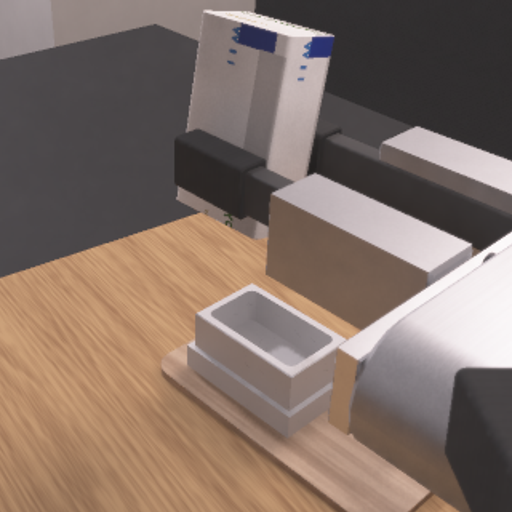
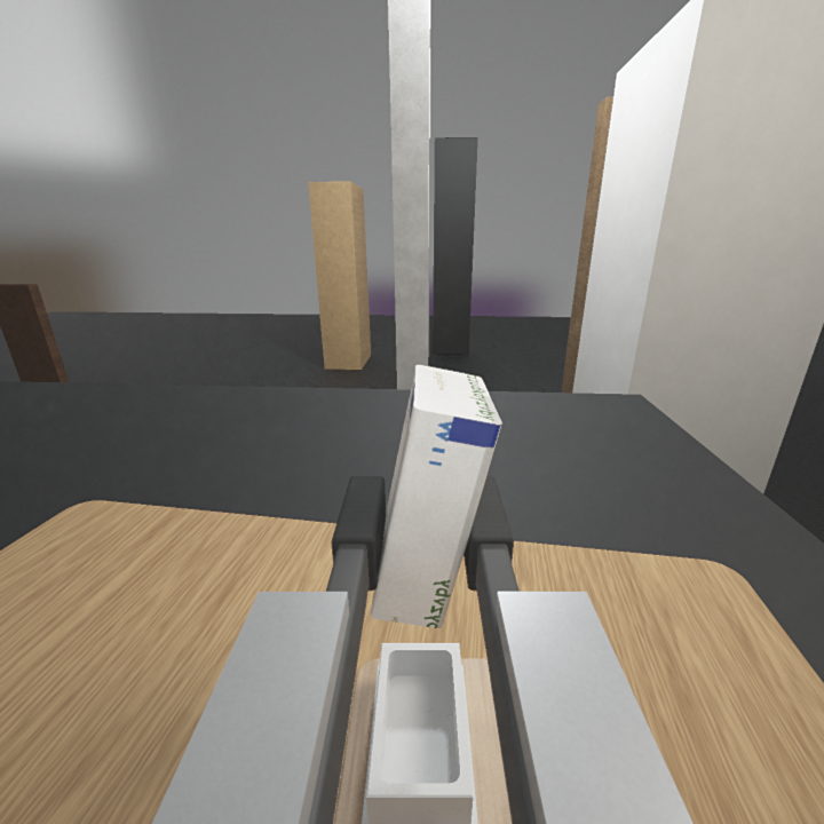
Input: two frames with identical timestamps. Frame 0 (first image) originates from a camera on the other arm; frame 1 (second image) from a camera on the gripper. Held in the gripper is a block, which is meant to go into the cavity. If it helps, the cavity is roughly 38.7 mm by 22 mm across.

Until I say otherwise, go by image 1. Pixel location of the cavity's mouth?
[270, 326]
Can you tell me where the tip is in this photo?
[235, 214]
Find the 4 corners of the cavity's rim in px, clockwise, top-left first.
[207, 313], [252, 288], [336, 339], [291, 368]
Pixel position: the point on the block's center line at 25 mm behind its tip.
[247, 139]
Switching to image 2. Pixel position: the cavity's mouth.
[420, 707]
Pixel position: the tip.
[408, 574]
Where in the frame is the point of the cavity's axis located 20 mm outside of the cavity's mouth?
[420, 661]
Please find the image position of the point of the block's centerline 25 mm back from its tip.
[424, 506]
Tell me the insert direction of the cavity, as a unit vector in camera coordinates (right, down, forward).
[0.00, 0.93, 0.37]
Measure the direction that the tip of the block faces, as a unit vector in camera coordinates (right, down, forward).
[-0.20, 0.92, 0.34]
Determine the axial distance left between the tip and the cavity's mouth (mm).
38.5 mm
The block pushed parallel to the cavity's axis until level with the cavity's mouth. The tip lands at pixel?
[410, 661]
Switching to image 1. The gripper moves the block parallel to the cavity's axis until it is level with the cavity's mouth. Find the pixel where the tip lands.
[231, 310]
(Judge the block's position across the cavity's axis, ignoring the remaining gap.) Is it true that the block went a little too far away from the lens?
Yes
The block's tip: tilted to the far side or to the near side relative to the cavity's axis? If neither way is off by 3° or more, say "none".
near side
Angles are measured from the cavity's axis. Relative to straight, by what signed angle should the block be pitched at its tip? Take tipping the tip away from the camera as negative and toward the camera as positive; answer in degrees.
-9.3°
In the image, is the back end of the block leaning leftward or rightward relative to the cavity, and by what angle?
Rightward, 6.9°
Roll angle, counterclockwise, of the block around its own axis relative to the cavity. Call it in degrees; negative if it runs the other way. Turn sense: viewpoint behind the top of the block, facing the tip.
0.0
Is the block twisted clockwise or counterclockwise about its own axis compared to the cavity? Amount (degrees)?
0.0°
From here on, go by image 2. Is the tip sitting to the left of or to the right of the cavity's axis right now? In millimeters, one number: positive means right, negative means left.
-3.1
